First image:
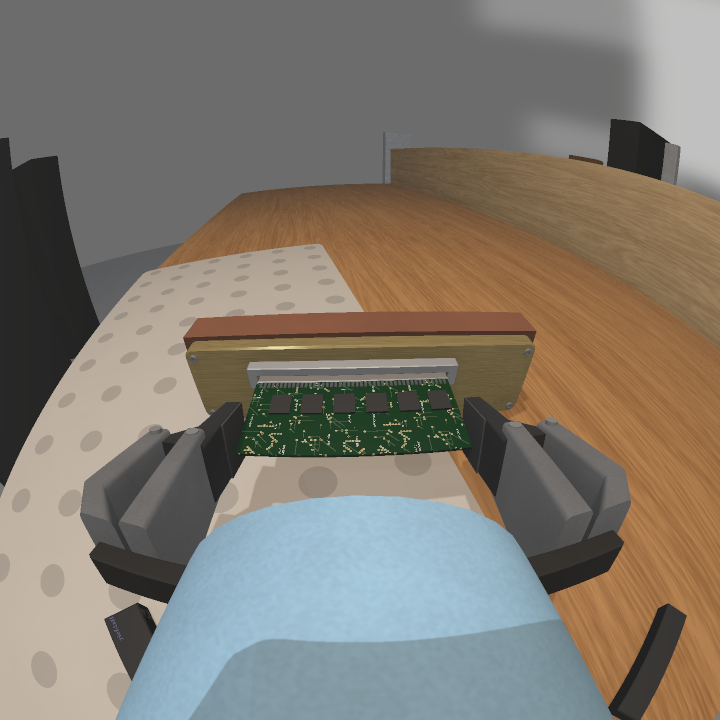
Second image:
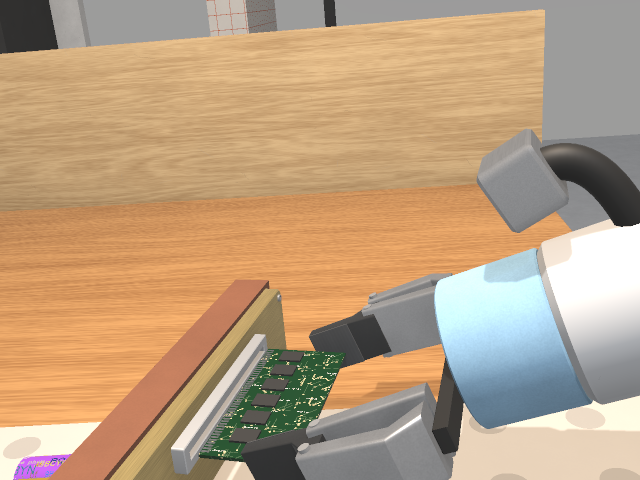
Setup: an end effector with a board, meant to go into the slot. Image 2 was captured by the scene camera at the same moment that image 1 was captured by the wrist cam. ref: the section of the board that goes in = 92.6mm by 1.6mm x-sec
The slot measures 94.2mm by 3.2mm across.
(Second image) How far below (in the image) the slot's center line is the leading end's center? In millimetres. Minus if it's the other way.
0.3
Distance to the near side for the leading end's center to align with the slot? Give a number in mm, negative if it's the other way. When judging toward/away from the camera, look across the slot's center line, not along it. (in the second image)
-0.1
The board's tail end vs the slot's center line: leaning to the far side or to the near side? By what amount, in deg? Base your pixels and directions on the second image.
0°
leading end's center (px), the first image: (352,382)
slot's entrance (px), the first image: (352,378)
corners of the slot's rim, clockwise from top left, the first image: (258,376), (446,373), (445,378), (259,381)
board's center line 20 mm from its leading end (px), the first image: (353,412)
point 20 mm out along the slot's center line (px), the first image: (353,407)
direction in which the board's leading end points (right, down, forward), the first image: [-0.03, -0.56, 0.83]
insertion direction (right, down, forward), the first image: [-0.02, -0.56, 0.83]
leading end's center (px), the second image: (237,396)
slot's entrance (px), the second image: (232,395)
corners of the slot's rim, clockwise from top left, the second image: (263,346), (264,351), (192,457), (191,451)
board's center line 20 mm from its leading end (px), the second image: (276,399)
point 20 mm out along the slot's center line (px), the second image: (271,398)
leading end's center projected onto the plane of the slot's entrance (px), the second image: (232,395)
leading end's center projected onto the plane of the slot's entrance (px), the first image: (352,378)
